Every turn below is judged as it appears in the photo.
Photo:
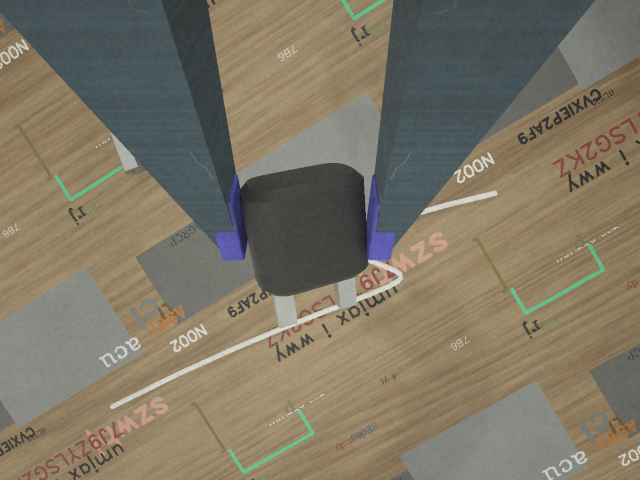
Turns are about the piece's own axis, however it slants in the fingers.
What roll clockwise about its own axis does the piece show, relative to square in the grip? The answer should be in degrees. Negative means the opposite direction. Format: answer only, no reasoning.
-21
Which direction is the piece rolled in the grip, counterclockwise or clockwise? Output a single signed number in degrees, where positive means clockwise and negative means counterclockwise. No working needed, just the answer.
-21
